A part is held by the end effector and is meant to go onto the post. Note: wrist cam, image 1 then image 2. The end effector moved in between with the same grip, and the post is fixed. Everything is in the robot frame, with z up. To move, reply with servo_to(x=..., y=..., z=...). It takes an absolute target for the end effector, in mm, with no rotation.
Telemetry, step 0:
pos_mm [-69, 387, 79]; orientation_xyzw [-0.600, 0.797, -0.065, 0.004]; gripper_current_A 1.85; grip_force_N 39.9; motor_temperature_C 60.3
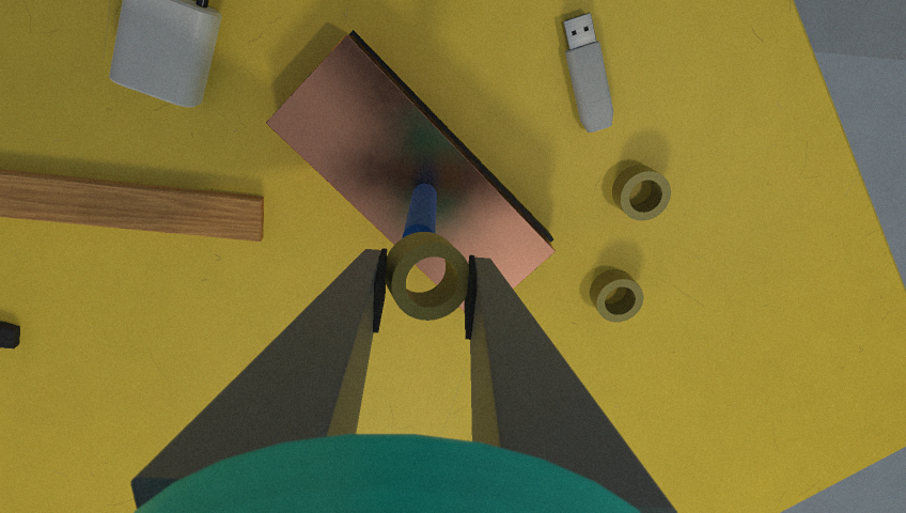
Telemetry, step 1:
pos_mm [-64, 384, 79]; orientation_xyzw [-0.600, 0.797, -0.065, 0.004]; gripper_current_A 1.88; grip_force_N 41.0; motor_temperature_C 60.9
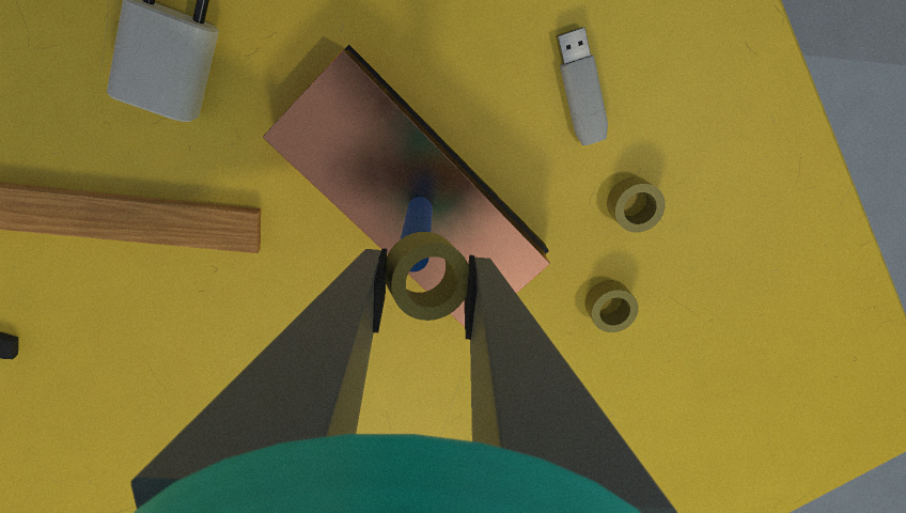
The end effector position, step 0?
[-69, 387, 79]
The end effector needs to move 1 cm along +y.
servo_to(x=-64, y=394, z=79)
